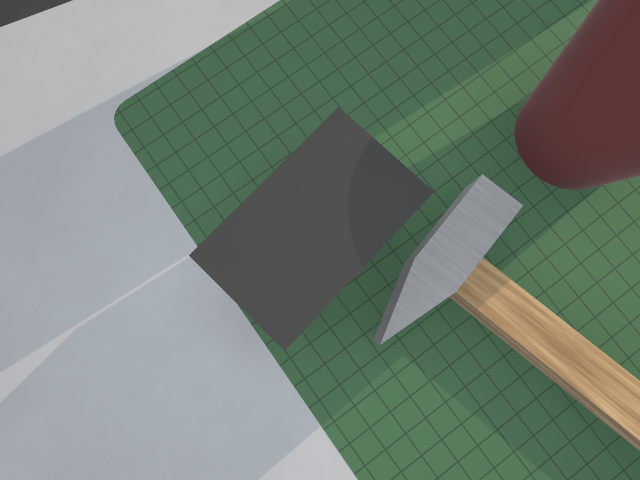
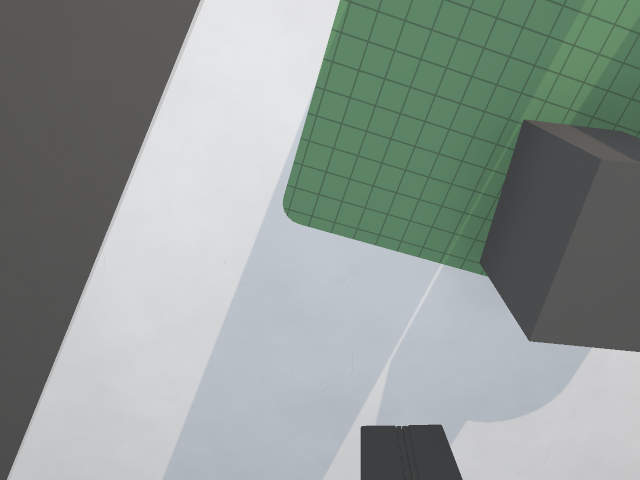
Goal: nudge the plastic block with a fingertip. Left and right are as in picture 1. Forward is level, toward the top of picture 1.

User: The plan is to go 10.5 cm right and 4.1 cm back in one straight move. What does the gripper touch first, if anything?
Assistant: Nothing
